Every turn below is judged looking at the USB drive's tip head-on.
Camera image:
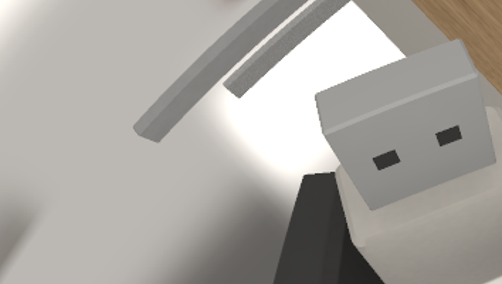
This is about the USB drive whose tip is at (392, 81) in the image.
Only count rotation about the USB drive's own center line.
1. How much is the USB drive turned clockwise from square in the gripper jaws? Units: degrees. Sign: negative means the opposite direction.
-20
